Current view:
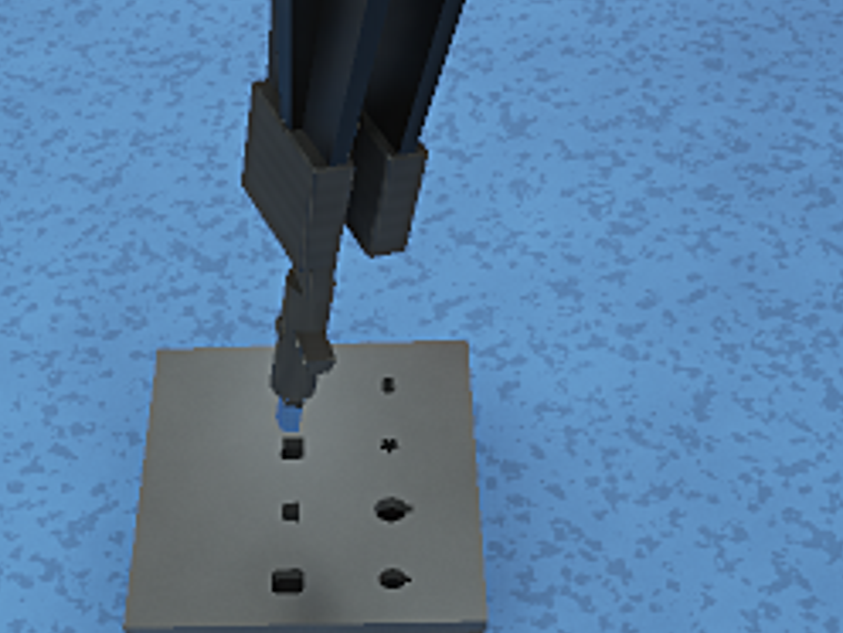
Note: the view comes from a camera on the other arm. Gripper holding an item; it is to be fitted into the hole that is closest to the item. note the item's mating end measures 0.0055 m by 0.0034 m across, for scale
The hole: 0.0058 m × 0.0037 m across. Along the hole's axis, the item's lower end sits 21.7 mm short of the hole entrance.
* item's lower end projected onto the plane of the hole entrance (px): [292, 500]
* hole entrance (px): [290, 511]
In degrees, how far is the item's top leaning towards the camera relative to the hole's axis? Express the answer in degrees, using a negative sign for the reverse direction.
1.8
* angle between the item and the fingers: 0.0 degrees
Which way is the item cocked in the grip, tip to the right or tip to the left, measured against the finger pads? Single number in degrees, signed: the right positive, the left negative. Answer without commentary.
0.0
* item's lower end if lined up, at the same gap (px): [283, 435]
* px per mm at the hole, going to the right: 4.7
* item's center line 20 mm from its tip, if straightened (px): [279, 343]
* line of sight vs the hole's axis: 43.3 degrees
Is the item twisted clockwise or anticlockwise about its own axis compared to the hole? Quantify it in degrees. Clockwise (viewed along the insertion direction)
Can't tell exactly from this view: somewhere between 3.0 degrees anticlockwise and 45.0 degrees anticlockwise. A closer look or another angle would help.
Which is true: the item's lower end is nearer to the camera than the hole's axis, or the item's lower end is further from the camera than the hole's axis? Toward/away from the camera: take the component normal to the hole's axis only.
further
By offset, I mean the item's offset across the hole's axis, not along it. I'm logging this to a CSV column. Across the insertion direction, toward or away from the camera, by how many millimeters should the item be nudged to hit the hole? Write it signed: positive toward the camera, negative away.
3
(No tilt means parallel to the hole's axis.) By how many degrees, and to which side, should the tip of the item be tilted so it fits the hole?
10.9° to the right
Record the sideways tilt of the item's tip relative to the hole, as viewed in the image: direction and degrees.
Left, 10.9°
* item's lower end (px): [286, 423]
